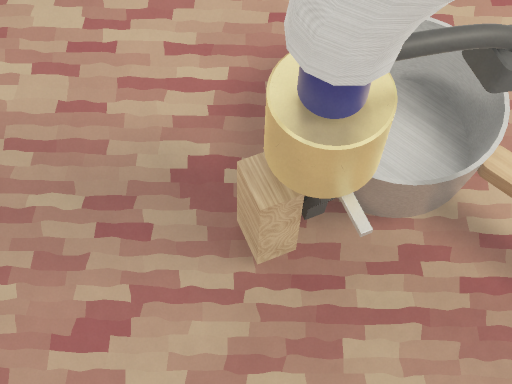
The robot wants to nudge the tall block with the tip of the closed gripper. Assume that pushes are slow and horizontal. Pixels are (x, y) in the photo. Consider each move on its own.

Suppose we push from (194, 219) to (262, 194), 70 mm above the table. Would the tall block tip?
Yes.

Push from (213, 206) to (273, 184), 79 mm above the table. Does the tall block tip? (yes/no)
yes
